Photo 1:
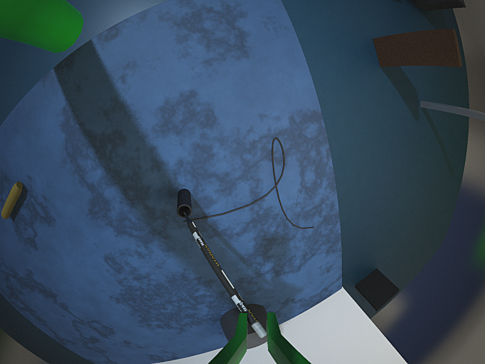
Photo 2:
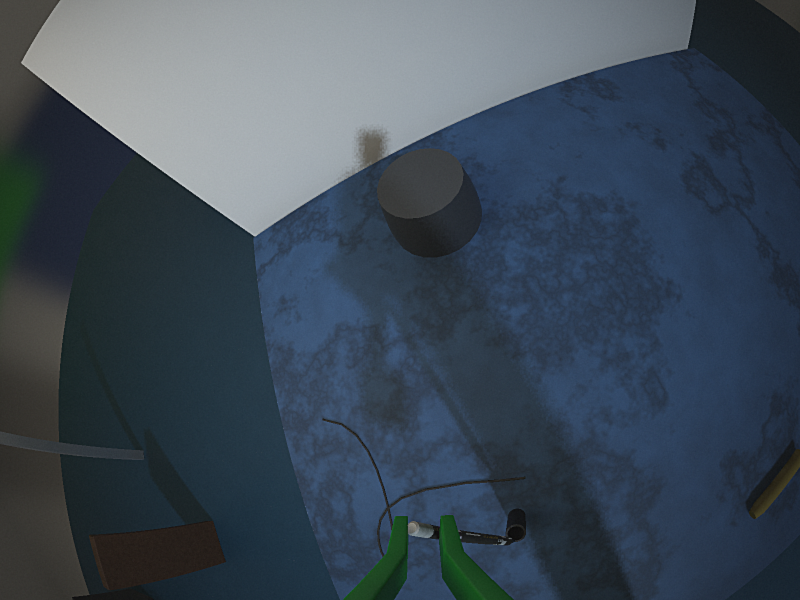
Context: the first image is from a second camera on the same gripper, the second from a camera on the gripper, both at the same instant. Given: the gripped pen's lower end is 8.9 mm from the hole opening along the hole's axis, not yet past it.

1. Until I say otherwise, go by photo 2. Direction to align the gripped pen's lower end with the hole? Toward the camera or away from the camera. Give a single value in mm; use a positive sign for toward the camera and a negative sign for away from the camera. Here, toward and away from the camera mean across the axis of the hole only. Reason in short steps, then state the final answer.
Photo 2: leading end at (515, 541), hole at (515, 533)
Photo 1: leading end at (184, 212), hole at (184, 211)
Let g be the gap along the axis, d the offset away from photo 2's camera, and s the offset to the right in photo 2
s ≈ -0.1 mm
In photo 2 it looks 7.1 mm out along the axis: 0.37 g + 0.93 d = 7.1
In photo 1 it looks 0.7 mm out along the axis: 0.48 g - 0.87 d + 0.12 s = 0.7
Solving: g = 8.9 mm, d = 4.1 mm
=> 4.1

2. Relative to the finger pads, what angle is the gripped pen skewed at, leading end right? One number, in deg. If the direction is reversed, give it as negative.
35

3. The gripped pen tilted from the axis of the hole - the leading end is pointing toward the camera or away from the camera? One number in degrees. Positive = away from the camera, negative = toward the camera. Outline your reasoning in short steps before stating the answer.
Leading end at (515, 541)
50 mm back along its center line: (491, 539)
If it were straight, that would be at (513, 567)
The difference has a component of 23.9 px toward the camera
At about 1.21 px/mm, that's 23.9 / 1.21 = 19.8 mm
Its rear end leans asin(19.8 / 50) = 23° that way, so its leading end points away from the camera
=> 23

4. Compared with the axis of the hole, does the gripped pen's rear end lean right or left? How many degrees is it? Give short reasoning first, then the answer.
Leading end at (515, 541)
50 mm back along its center line: (491, 539)
If it were straight, that would be at (513, 567)
The difference has a component of 23.5 px left
At about 1.45 px/mm, that's 23.5 / 1.45 = 16.2 mm
Its rear end leans asin(16.2 / 50) = 19° that way, so its leading end points right
=> left, 19°
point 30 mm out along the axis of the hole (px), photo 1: (184, 225)
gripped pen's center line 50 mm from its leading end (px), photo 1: (205, 249)
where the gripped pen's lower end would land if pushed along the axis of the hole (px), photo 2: (515, 537)
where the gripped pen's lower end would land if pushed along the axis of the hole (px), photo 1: (183, 208)
